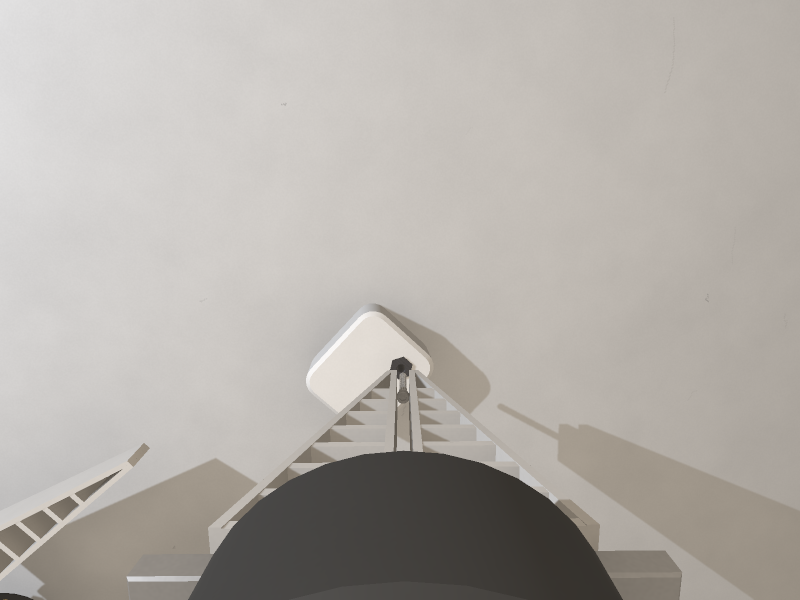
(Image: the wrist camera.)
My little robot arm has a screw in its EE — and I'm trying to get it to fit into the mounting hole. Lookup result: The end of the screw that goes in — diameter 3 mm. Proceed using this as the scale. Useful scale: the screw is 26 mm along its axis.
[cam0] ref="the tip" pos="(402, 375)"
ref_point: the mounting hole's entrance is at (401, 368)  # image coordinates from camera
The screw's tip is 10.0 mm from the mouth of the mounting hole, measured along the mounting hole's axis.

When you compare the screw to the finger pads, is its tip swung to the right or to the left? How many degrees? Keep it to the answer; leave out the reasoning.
0°
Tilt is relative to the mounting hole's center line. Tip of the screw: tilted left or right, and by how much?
Right by 4°
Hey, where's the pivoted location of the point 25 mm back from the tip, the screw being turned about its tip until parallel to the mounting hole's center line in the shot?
(407, 397)
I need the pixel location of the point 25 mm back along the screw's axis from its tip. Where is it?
(403, 397)
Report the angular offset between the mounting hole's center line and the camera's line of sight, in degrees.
19°
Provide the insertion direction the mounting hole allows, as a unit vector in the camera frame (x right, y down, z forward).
[-0.07, -0.19, 0.98]
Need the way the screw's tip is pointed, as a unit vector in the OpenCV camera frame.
[0.00, -0.18, 0.98]
